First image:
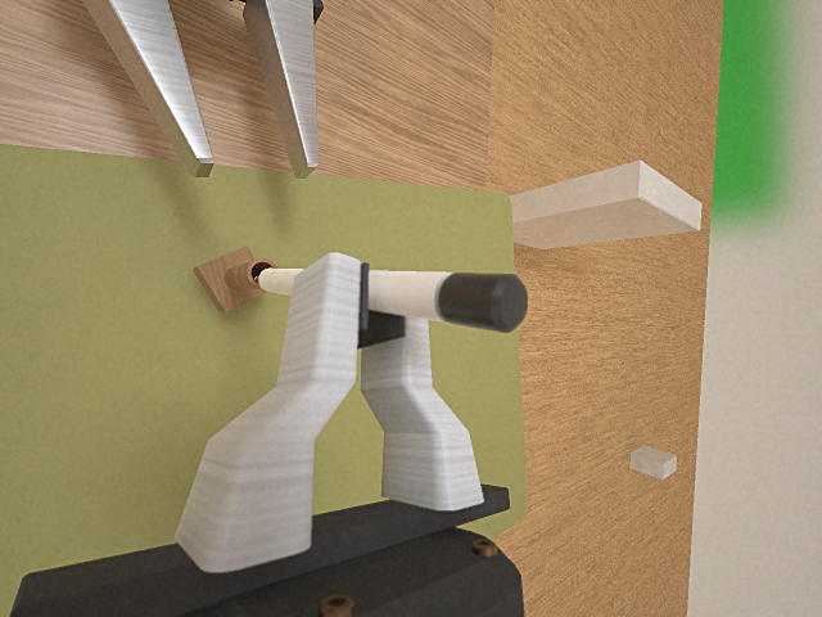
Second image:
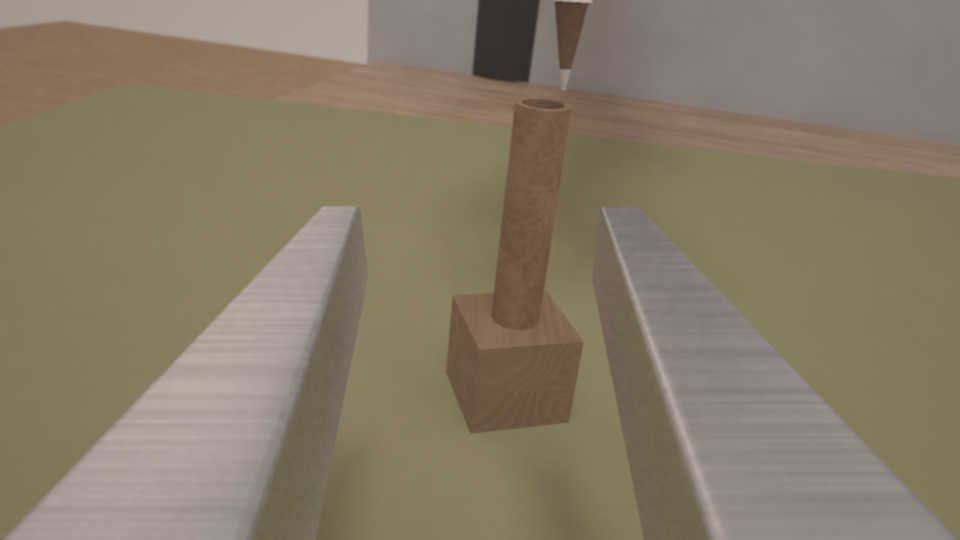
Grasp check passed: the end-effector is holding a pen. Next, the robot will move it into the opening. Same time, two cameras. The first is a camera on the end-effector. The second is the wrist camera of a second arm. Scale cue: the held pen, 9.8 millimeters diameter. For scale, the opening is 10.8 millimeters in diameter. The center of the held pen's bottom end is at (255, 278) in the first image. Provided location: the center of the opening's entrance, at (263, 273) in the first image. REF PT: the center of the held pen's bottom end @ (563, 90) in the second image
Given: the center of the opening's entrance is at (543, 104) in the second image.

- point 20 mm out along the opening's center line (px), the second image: (554, 20)
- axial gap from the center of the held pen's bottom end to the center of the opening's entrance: 3.5 mm
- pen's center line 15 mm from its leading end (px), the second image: (569, 27)
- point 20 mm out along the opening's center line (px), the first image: (275, 270)
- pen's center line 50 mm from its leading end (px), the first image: (299, 282)
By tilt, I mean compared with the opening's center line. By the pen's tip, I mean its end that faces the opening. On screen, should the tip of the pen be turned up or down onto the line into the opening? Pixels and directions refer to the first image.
down
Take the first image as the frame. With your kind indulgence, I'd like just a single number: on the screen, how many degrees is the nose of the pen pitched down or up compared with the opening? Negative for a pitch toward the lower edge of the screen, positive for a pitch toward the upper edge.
+4°
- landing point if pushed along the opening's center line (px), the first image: (253, 278)
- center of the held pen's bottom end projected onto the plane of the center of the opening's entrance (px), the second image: (561, 104)
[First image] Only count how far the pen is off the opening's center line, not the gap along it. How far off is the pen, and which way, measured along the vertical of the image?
2.8 mm toward the bottom
